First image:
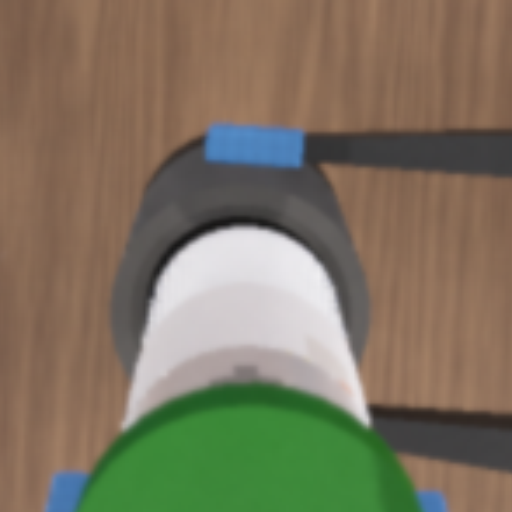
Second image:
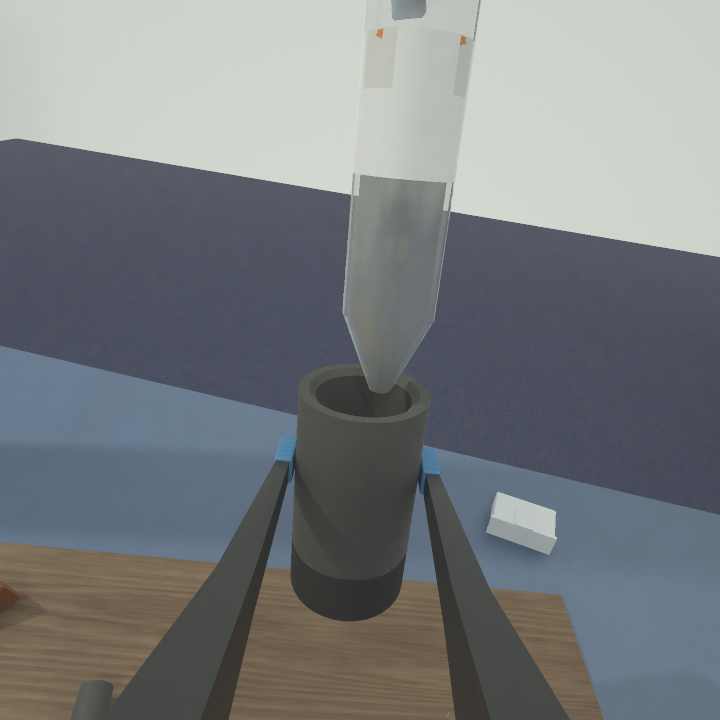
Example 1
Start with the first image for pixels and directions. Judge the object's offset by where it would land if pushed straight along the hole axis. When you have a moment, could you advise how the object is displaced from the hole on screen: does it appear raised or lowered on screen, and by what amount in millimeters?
Raised, 4 mm
